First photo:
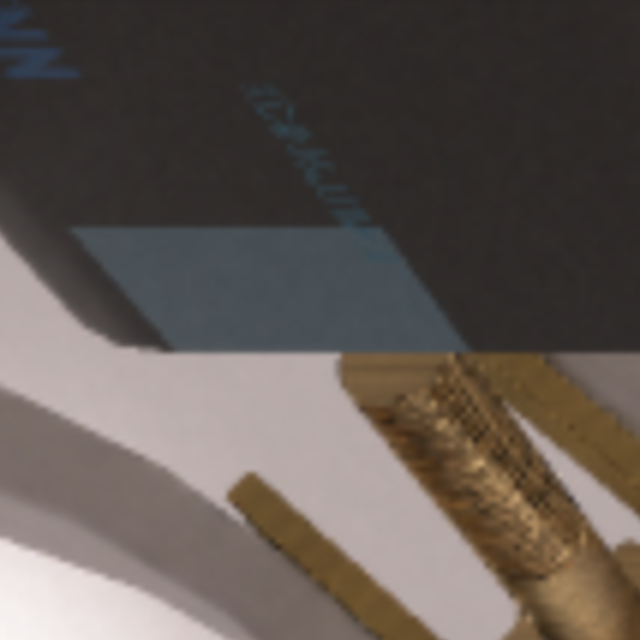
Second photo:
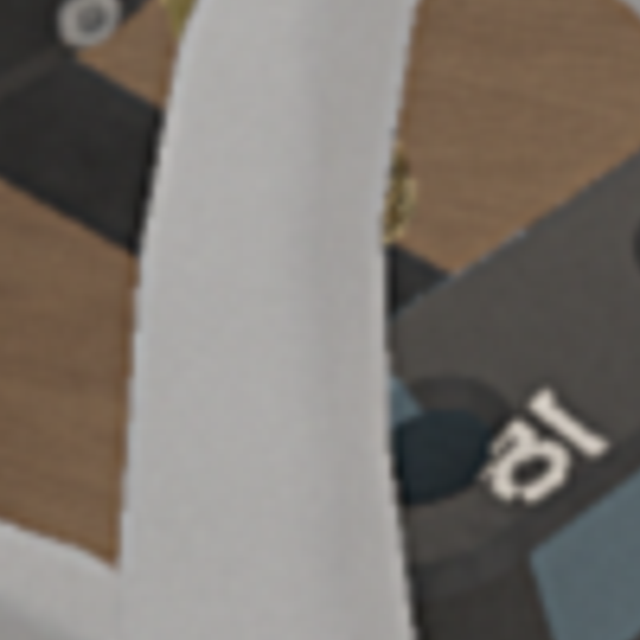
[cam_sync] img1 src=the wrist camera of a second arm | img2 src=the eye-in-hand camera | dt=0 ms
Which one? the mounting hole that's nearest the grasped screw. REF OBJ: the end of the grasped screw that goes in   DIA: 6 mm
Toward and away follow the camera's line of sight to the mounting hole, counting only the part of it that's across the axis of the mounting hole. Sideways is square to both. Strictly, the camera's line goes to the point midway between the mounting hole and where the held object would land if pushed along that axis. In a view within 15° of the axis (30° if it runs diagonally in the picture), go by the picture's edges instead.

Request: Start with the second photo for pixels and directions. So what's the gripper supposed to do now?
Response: It's lined up and straight, so push it straight in.
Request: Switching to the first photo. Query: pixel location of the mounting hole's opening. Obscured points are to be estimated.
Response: (266,185)
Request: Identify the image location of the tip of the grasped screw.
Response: (394,354)
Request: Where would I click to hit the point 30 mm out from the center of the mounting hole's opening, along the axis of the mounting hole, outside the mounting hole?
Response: (482,469)
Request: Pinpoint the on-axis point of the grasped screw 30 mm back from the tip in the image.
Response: (580,598)
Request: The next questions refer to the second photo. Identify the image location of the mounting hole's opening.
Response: (426,440)
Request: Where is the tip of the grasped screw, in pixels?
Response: (356,216)
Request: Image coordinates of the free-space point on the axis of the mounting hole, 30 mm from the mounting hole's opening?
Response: (295,20)
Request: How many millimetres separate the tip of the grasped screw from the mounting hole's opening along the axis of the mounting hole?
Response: 16.8 mm
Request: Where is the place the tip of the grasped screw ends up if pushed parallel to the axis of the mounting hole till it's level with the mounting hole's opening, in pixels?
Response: (426,440)
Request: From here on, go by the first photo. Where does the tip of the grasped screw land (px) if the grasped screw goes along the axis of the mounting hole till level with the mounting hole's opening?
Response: (265,184)
